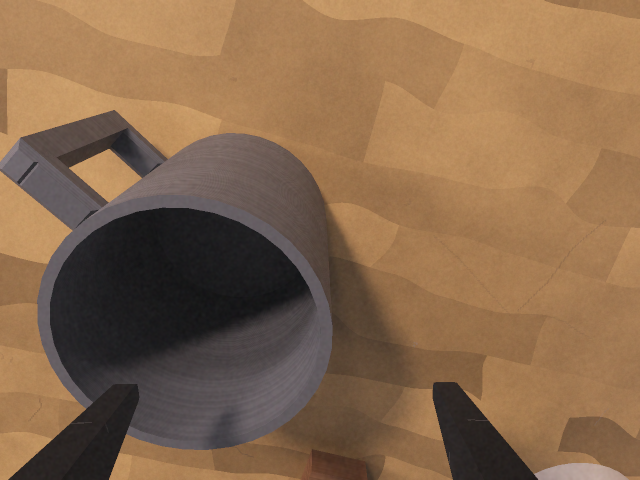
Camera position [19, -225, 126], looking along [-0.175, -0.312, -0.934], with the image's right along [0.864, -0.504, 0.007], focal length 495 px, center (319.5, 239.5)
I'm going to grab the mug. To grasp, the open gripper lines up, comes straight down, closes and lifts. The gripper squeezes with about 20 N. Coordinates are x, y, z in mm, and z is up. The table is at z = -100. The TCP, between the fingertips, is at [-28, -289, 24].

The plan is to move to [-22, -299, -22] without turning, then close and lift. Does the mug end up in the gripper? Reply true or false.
true

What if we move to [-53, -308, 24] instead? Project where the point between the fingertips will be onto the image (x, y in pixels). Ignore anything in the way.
[242, 479]

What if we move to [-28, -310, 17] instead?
[326, 426]

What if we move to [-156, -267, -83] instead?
[48, 326]
